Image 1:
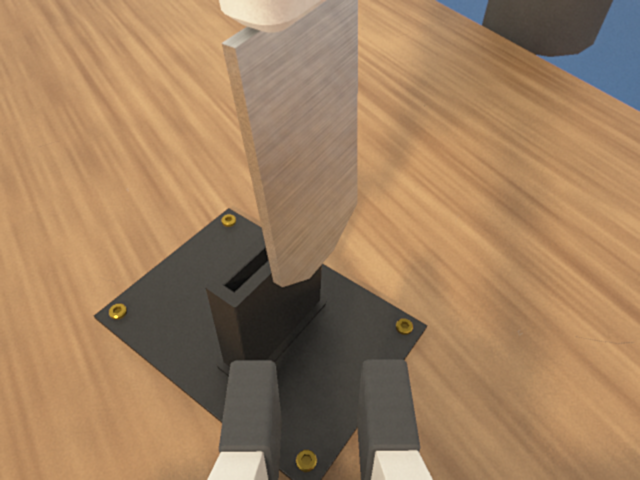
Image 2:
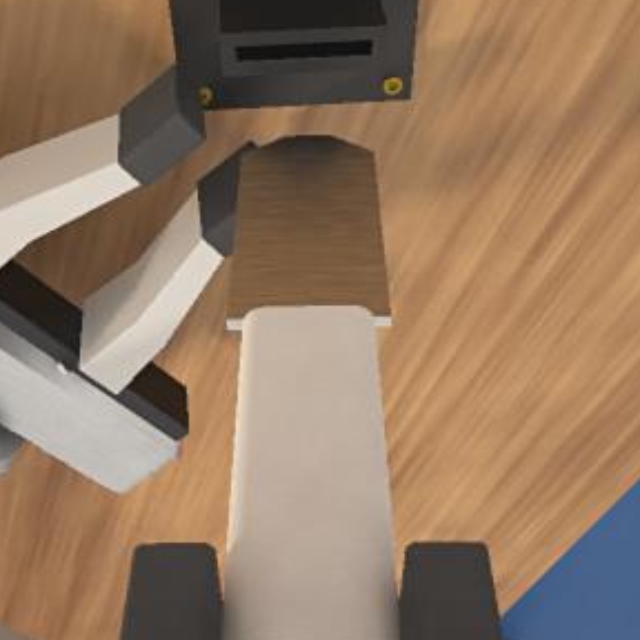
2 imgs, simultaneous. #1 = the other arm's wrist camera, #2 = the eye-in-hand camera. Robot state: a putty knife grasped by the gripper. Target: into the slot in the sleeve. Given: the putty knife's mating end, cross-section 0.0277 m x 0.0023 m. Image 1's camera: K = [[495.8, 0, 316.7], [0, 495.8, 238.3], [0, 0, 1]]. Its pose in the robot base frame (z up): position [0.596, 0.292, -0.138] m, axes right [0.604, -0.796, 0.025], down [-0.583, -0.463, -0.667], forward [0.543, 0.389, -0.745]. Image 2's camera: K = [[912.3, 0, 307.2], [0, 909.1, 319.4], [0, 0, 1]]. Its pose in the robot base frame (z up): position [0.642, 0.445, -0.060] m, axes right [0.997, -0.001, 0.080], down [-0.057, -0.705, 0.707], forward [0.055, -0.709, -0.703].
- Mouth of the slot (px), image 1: [268, 251]
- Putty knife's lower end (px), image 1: [319, 262]
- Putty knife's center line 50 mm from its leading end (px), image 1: [302, 63]
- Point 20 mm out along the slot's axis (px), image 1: [264, 193]
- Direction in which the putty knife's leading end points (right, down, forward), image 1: [0.06, 0.64, 0.76]
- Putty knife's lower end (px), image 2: [307, 137]
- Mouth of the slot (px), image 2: [304, 51]
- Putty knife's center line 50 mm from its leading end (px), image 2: [308, 286]
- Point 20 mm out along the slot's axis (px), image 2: [312, 102]
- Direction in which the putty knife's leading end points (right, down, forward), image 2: [0.00, -0.68, 0.74]
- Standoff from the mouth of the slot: 7.9 mm
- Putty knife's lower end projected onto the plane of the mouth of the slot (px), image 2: [304, 117]
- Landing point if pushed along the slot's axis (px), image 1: [319, 283]
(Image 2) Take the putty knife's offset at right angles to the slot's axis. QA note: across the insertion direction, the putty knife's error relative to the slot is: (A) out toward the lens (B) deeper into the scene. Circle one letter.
B
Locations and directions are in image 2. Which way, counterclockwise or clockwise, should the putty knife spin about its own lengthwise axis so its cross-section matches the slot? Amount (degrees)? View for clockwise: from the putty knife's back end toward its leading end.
Clockwise, 1 degree
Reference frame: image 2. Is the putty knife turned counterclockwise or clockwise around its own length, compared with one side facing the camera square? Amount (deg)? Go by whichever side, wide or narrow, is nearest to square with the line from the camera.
Counterclockwise, 1 degree
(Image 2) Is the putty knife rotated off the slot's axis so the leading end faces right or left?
Right
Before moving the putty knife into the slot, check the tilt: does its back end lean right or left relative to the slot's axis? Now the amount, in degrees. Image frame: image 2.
Left, 4 degrees
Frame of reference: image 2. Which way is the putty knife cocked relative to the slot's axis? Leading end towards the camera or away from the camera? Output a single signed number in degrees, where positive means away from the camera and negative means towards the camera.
3
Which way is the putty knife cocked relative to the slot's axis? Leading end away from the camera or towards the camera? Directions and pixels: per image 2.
Away
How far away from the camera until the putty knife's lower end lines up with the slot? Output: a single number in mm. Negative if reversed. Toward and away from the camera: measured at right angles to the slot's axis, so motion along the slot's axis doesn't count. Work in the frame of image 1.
10.4
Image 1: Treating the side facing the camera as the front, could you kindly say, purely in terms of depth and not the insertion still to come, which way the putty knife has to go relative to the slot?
Toward the back
